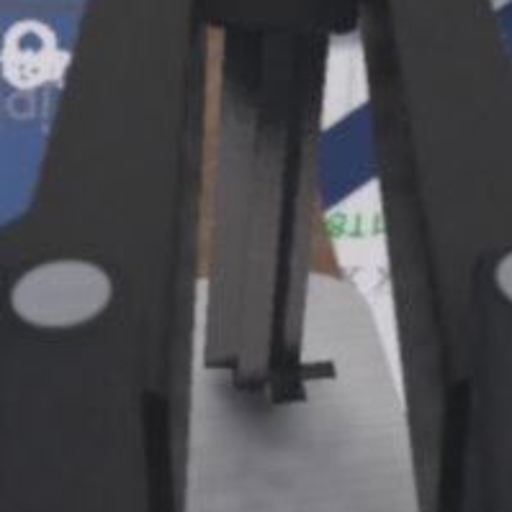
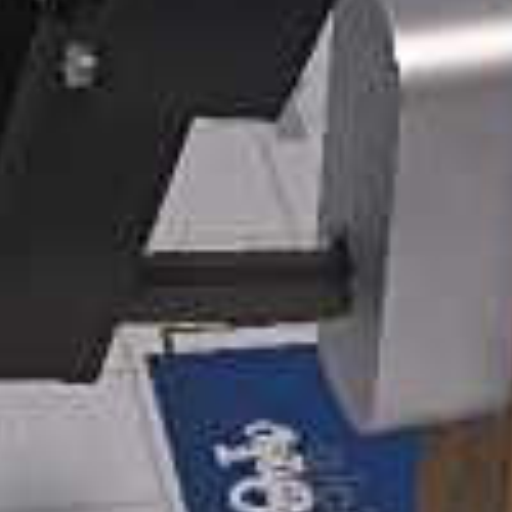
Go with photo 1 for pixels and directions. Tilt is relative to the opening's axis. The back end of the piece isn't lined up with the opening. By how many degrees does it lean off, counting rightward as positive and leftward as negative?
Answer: +5°
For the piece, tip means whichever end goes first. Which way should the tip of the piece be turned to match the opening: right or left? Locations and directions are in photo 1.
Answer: Right
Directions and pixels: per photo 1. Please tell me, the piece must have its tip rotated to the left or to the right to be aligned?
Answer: To the right.
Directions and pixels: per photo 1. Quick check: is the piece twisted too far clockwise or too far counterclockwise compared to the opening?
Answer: clockwise
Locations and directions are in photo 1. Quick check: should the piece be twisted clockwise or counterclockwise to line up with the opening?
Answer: counterclockwise
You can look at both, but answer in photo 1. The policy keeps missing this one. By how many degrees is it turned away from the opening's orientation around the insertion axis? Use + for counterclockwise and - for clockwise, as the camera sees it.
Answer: -5°
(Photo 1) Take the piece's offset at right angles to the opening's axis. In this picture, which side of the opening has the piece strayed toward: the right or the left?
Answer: It has strayed toward the left.
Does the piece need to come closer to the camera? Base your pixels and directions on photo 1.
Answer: Yes.
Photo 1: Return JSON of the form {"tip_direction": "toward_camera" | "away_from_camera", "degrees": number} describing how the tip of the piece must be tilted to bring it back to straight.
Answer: {"tip_direction": "toward_camera", "degrees": 3}
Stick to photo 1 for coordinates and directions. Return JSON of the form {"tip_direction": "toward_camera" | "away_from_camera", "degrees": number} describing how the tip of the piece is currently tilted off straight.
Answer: {"tip_direction": "away_from_camera", "degrees": 3}
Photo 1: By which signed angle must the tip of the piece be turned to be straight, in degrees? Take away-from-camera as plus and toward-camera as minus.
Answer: -3°
